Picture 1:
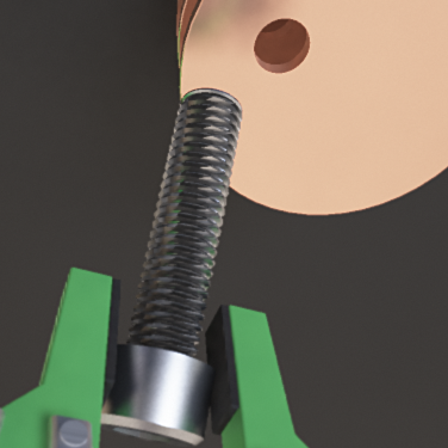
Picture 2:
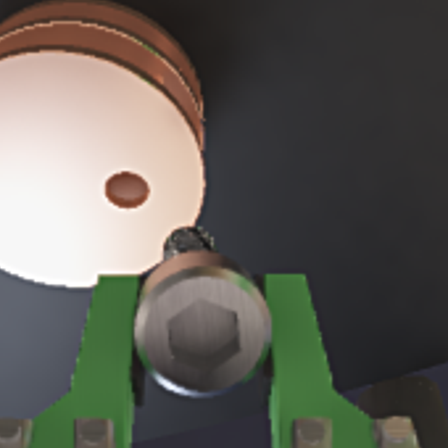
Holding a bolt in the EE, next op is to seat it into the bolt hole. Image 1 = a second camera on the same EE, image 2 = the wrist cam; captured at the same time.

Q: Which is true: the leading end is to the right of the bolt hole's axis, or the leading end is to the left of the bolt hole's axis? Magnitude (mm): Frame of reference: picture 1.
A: 21 mm left
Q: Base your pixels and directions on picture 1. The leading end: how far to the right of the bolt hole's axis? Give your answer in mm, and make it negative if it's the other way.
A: -21
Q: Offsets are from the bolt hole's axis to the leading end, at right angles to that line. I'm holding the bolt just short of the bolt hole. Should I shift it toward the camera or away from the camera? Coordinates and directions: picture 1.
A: I should shift it away from the camera.
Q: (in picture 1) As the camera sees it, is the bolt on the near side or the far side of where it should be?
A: the near side
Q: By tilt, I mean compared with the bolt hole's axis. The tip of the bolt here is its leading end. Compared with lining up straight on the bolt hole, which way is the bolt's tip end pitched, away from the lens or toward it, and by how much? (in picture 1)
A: Toward the lens, 24°
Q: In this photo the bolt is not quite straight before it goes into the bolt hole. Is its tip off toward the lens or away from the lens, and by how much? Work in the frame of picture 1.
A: Toward the lens, 24°
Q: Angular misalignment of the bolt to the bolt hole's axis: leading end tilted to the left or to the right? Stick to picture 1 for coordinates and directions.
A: right
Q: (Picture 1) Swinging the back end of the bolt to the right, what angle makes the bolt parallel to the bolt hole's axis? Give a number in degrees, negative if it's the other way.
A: +20
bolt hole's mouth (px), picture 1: [281, 46]
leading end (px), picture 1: [211, 106]
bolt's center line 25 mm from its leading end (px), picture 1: [193, 197]
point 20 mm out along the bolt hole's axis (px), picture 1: [292, 77]
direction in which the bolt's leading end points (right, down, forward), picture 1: [0.20, -0.93, 0.31]
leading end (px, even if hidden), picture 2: [188, 251]
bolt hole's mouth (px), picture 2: [126, 190]
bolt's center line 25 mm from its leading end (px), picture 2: [191, 269]
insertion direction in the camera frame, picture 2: [0.00, -0.68, 0.73]
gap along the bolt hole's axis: 39 mm
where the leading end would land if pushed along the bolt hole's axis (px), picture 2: [189, 176]
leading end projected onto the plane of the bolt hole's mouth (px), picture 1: [203, 42]
